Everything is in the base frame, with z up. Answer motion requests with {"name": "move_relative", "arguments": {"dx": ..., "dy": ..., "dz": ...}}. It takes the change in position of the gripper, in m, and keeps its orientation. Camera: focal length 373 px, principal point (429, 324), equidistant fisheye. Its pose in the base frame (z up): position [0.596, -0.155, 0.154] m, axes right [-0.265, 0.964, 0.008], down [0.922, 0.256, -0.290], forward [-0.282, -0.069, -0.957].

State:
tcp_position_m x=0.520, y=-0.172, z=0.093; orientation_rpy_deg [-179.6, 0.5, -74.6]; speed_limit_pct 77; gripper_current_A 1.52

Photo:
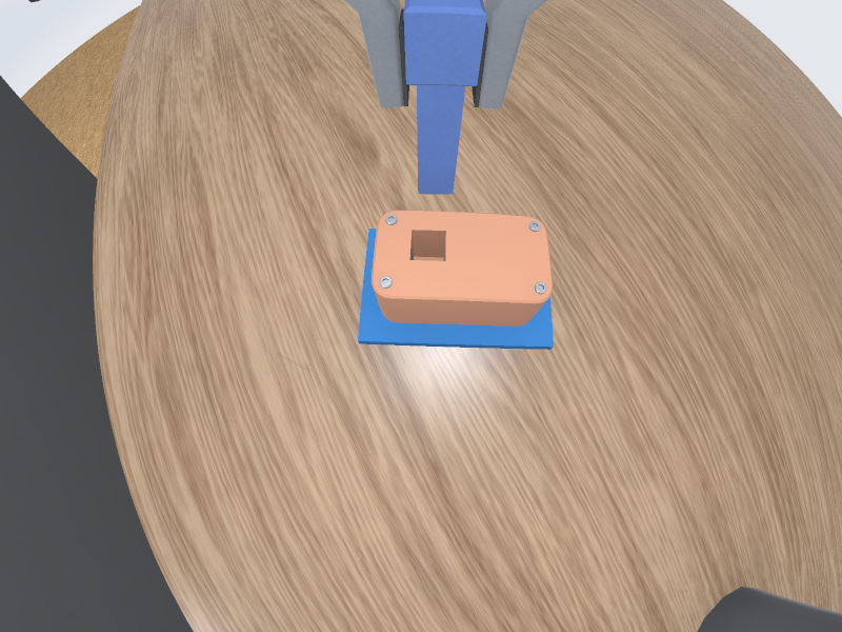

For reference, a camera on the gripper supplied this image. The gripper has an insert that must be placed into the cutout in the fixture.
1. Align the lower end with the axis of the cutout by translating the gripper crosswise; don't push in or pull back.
{"name": "move_relative", "arguments": {"dx": 0.013, "dy": 0.001, "dz": 0.000}}
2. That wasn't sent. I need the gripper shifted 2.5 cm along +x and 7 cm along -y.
{"name": "move_relative", "arguments": {"dx": 0.025, "dy": -0.070, "dz": 0.000}}
